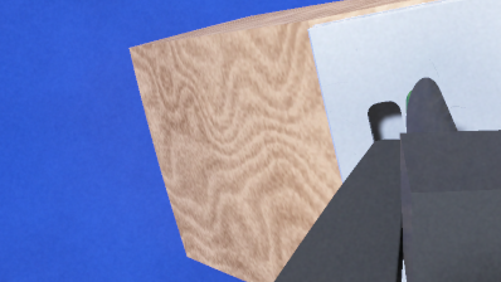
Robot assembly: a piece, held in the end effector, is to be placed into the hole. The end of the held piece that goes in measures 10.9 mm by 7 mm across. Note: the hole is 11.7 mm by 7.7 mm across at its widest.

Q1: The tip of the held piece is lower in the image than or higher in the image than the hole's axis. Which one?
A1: Higher
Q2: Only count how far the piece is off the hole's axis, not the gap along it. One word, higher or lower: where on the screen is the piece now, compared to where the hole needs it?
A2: higher
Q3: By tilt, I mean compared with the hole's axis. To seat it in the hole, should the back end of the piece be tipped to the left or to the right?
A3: left
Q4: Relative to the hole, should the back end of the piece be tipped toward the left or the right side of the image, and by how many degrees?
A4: Toward the left side, 5 degrees
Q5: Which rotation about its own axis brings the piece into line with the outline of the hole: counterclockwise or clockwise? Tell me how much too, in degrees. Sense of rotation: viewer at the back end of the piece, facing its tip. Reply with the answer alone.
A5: Counterclockwise, 11°
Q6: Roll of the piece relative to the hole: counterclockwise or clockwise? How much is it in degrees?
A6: Clockwise, 11°
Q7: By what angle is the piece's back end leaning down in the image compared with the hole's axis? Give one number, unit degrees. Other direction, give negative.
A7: -1
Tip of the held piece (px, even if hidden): (423, 114)
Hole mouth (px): (387, 126)
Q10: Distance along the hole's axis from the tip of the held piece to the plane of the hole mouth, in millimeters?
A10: Can't tell exactly from nearly end-on: probably 6 to 23 mm. A side view would help.
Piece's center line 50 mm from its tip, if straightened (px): (419, 198)
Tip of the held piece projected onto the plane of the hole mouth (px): (424, 97)
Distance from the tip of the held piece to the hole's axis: 11 mm
